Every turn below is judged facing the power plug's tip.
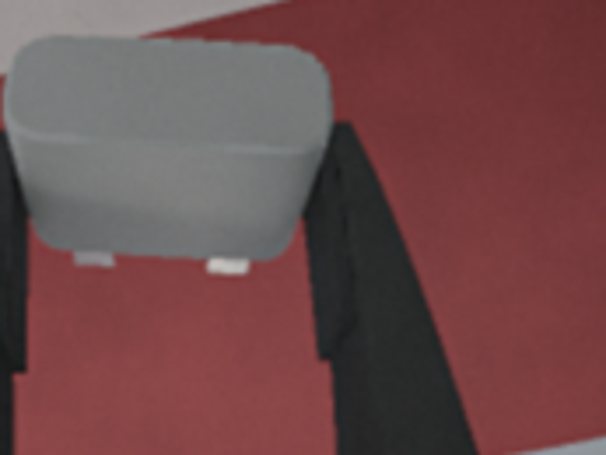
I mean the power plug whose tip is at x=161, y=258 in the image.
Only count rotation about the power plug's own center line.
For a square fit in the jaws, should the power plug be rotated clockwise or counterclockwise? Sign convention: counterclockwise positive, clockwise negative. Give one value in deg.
-5.5
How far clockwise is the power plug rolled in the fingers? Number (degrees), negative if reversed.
-5.5
